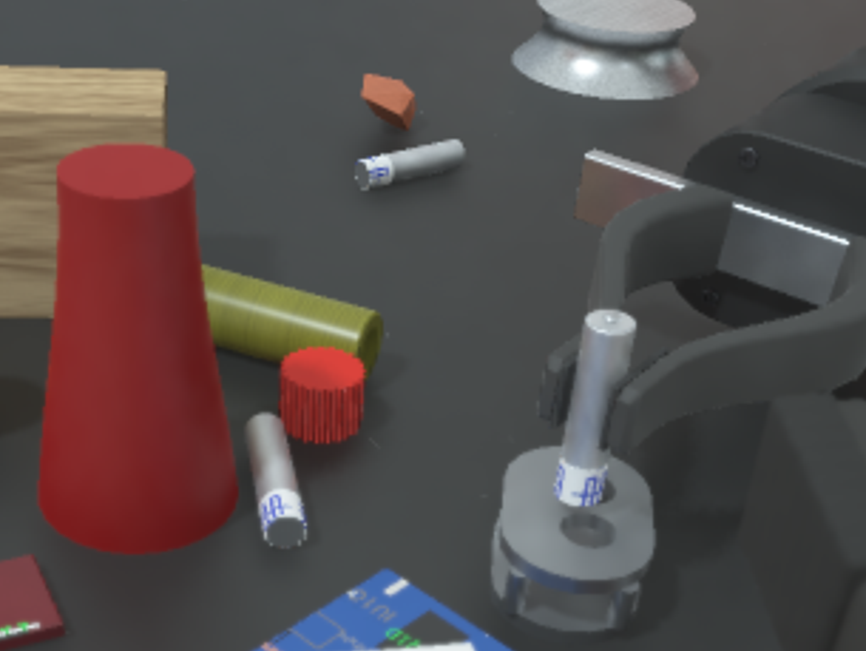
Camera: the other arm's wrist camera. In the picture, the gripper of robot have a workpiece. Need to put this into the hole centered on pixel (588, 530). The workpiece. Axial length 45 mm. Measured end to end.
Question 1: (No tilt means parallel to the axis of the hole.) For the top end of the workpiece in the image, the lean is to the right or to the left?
left
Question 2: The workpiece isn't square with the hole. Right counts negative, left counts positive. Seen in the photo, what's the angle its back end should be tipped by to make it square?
-2°
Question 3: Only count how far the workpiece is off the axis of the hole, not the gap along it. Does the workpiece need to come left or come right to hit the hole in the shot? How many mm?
Right, 4 mm
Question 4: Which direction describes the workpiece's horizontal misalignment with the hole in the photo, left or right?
Left
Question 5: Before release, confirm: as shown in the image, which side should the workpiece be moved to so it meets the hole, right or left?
Right
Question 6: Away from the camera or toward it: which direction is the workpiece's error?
Away from the camera.
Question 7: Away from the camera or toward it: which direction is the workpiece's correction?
Toward the camera.
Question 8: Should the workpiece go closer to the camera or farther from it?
Closer
